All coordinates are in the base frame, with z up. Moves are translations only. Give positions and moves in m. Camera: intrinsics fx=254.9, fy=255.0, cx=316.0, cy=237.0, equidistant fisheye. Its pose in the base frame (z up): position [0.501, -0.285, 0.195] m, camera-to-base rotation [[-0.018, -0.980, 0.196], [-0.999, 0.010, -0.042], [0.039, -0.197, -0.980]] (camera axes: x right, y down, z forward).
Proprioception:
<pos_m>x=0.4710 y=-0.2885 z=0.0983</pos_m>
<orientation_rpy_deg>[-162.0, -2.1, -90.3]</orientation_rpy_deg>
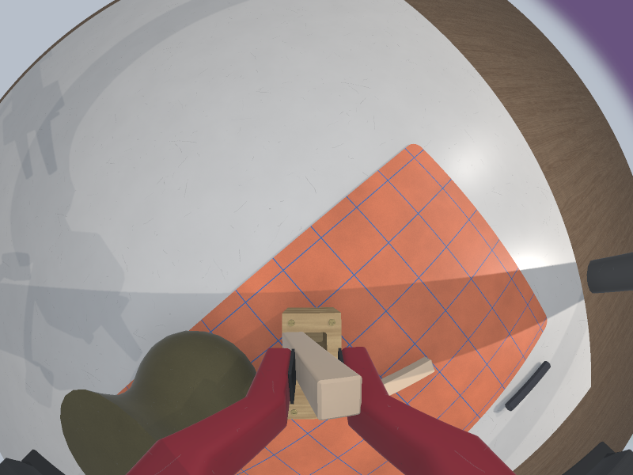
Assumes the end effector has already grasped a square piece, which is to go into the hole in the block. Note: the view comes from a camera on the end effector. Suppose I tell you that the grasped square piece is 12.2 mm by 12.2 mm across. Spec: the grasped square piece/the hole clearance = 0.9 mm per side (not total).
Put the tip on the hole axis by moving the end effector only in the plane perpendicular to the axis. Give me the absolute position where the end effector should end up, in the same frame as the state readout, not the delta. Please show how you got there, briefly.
Now at x=0.4710 y=-0.2885 z=0.0983
Move by x=-0.0024 y=-0.0126 z=0.0000
x: 0.4710 - 0.0024 = 0.4686
y: -0.2885 - 0.0126 = -0.3011
z: 0.0983 + 0.0000 = 0.0983
Final answer: x=0.4686 y=-0.3011 z=0.0983
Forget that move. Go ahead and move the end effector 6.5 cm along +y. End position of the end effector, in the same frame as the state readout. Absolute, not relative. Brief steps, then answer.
Now at x=0.4710 y=-0.2885 z=0.0983
Move by x=0.0000 y=0.0650 z=0.0000
x: 0.4710 + 0.0000 = 0.4710
y: -0.2885 + 0.0650 = -0.2235
z: 0.0983 + 0.0000 = 0.0983
Final answer: x=0.4710 y=-0.2235 z=0.0983
